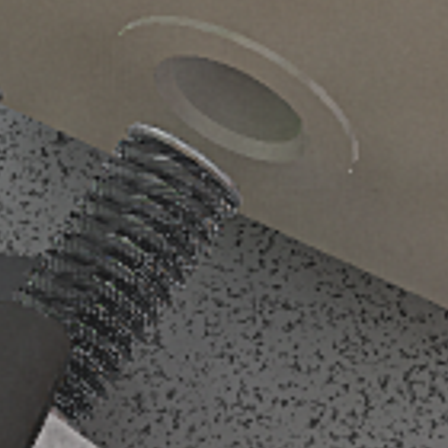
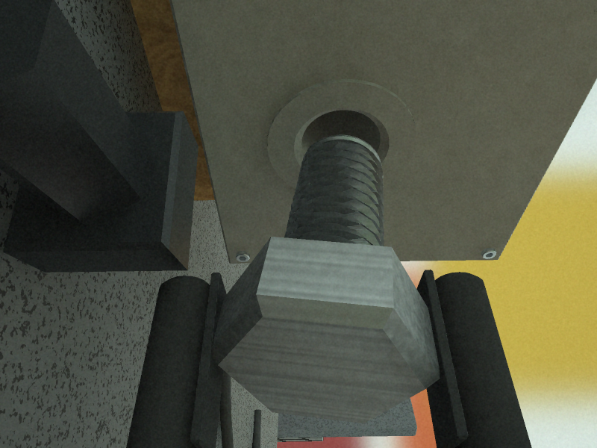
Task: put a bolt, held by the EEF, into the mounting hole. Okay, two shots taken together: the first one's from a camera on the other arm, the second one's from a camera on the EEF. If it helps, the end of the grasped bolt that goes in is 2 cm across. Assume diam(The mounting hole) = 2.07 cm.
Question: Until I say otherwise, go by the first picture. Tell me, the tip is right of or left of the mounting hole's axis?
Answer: Left
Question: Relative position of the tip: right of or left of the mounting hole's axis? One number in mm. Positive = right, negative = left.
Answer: -1.8
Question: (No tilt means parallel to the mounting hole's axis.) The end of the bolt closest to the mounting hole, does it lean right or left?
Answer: It leans right.
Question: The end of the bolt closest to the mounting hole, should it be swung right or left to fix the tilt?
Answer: It should be swung left.
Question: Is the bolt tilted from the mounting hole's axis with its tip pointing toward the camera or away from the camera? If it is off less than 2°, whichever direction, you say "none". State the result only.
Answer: Toward
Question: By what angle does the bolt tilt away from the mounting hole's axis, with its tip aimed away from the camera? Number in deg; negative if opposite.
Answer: -9
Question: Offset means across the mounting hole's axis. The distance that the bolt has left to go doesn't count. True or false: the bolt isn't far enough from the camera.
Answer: False
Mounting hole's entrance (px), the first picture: [230, 110]
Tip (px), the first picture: [187, 162]
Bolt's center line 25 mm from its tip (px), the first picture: [88, 304]
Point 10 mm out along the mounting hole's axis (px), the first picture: [199, 166]
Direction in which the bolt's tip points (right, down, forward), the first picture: [0.56, -0.81, 0.16]
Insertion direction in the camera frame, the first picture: [0.46, -0.83, 0.31]
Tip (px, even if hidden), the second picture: [341, 168]
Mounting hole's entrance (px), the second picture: [341, 148]
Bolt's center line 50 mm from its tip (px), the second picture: [322, 348]
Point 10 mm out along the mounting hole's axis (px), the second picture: [344, 174]
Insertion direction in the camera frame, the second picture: [-0.01, -0.76, 0.66]
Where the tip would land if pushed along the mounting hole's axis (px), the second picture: [339, 142]
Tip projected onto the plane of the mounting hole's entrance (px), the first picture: [218, 107]
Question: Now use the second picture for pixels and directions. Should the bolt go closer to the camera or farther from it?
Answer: Farther
